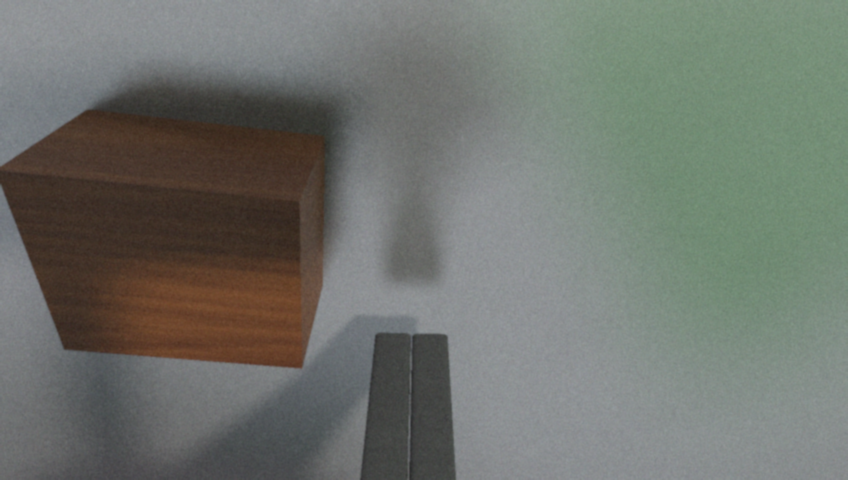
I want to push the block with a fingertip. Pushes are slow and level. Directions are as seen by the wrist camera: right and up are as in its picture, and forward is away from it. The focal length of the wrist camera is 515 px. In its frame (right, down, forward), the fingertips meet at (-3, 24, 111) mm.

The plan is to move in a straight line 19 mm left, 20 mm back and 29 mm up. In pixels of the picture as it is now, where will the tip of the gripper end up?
(300, 212)

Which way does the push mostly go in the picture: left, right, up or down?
up

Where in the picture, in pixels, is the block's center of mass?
(196, 241)

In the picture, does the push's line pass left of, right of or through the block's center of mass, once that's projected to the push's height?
Right of it

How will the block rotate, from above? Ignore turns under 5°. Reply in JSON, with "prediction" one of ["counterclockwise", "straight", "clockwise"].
{"prediction": "counterclockwise"}
